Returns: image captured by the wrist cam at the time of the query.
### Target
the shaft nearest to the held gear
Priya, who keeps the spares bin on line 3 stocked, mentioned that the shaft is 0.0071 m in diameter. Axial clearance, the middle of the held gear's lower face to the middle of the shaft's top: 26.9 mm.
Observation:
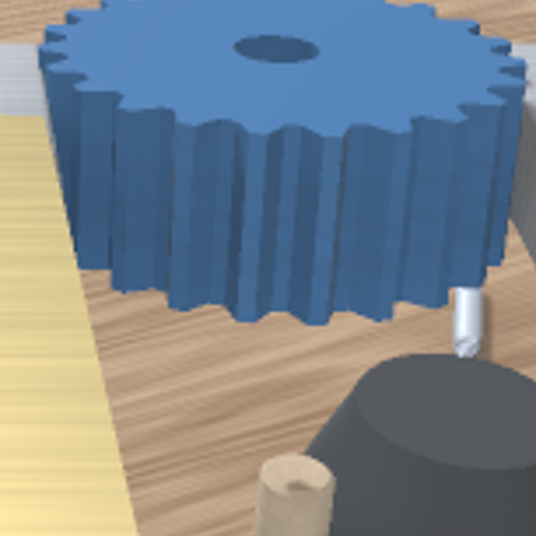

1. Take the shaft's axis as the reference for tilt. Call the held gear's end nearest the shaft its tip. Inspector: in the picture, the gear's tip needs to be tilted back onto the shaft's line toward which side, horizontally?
Left
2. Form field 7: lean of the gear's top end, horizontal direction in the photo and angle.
Left, 1.6°
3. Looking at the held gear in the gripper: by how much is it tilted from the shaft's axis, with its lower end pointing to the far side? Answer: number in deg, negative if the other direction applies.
-3.0
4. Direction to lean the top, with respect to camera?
Toward the camera.
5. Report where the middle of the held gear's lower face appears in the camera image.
(264, 218)
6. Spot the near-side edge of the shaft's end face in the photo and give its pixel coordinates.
(296, 490)
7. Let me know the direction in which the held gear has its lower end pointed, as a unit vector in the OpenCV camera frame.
[0.02, 0.93, 0.36]
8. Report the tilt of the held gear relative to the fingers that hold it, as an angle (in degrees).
101.8
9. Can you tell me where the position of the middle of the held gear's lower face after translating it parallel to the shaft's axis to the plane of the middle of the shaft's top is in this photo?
(239, 461)
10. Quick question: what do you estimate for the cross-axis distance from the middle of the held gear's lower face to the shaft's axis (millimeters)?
5.6
